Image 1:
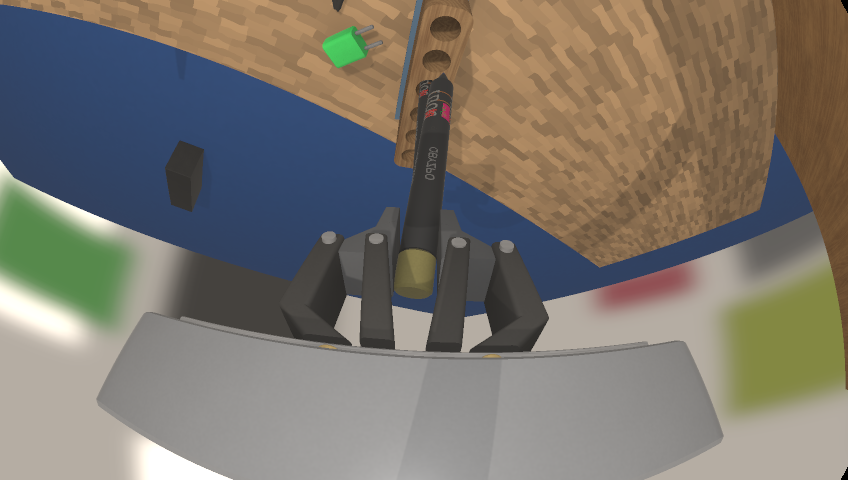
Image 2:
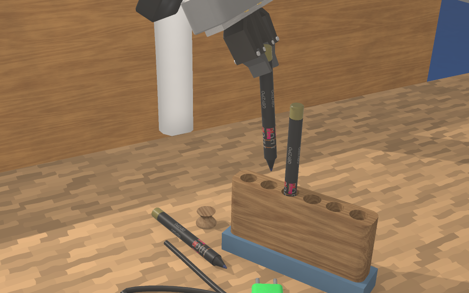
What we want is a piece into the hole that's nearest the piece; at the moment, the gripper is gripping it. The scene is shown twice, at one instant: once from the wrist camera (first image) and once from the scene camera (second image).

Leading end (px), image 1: (443, 73)
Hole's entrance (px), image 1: (436, 61)
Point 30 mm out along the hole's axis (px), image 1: (436, 86)
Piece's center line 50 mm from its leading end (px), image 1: (437, 119)
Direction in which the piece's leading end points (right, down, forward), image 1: [0.13, -0.87, 0.48]
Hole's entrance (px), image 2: (269, 184)
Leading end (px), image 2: (271, 170)
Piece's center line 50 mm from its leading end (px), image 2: (269, 130)
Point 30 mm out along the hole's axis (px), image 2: (270, 160)
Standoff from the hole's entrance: 15.1 mm
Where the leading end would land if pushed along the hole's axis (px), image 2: (270, 182)
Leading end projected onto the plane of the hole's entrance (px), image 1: (443, 61)
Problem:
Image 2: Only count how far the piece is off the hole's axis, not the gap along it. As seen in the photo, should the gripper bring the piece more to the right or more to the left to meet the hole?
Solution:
It should bring it more to the left.
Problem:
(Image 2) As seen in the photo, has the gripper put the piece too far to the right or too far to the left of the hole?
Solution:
It has put it too far to the right.
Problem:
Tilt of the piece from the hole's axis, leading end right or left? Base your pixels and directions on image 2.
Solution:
Right
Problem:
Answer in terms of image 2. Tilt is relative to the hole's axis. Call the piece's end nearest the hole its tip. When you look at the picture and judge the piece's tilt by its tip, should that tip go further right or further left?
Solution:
The tip should go further left.
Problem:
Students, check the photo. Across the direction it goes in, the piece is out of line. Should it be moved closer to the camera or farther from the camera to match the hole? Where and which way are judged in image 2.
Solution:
Closer
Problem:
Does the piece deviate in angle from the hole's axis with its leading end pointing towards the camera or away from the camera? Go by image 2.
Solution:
Away
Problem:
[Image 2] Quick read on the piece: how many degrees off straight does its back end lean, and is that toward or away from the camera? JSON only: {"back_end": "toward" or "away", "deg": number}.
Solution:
{"back_end": "toward", "deg": 3}
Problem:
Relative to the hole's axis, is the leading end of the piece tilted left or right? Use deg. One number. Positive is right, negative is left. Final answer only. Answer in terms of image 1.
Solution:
4
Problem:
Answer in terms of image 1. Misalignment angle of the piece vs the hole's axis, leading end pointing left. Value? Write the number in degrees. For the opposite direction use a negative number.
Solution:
-4
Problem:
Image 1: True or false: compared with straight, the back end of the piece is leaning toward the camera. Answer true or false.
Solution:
true
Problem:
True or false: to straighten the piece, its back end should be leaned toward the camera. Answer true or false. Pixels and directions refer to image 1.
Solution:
false
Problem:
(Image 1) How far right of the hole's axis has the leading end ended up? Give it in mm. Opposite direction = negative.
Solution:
4.6
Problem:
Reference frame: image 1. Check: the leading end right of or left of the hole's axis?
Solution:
Right
